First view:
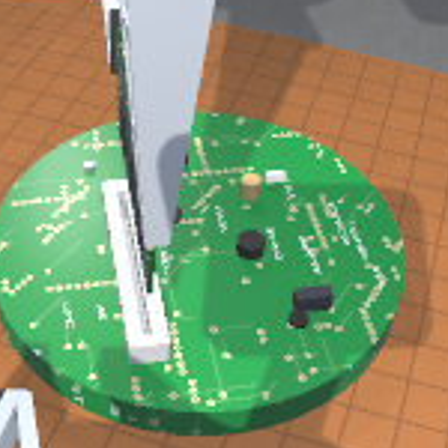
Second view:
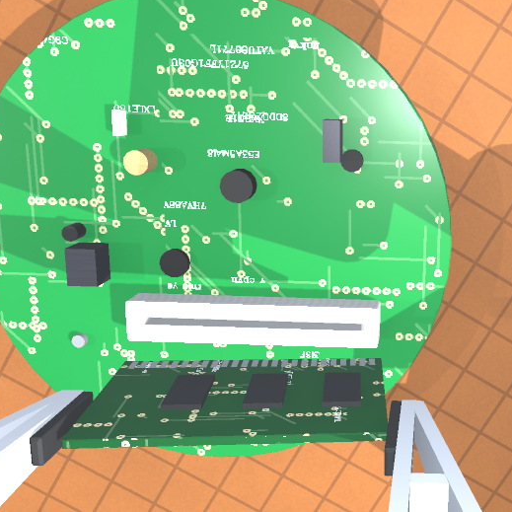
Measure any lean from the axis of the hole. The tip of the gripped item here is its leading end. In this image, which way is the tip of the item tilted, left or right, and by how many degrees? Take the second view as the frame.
Left, 6 degrees
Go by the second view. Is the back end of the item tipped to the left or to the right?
right
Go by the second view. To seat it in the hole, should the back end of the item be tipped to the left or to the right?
left
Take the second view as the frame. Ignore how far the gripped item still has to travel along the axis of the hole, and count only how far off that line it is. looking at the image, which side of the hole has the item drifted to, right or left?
right
